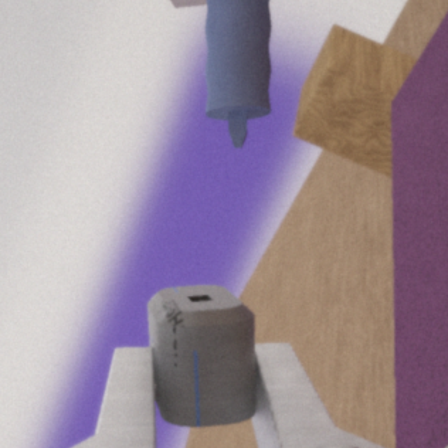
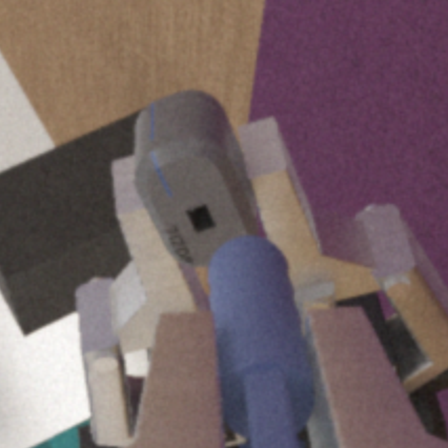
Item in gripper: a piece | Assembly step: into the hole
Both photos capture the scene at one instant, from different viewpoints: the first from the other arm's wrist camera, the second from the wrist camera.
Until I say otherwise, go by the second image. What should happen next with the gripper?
Tilt the piece's back end 9° away from the camera, pivoting on its tip. Twist it 15° counterclockwise, as seen from its back end. Move the piece 5.9 mm left and 8.6 mm away from the camera. Then push it straight in.
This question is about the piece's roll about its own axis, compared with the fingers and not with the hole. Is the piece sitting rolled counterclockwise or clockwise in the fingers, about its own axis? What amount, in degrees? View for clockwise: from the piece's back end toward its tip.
counterclockwise, 6°
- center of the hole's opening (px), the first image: (199, 298)
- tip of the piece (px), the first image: (238, 147)
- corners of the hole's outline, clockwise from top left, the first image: (187, 296), (207, 295), (212, 300), (192, 301)
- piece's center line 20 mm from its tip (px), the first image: (238, 15)
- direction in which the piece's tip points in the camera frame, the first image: [0.02, 0.99, 0.12]
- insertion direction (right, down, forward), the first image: [0.06, 0.96, 0.28]
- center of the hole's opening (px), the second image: (201, 218)
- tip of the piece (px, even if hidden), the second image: (246, 256)
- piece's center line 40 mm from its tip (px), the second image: (272, 438)
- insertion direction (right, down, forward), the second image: [-0.03, -0.62, 0.78]
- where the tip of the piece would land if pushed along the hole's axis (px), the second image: (236, 167)
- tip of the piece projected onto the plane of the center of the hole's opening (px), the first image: (240, 287)
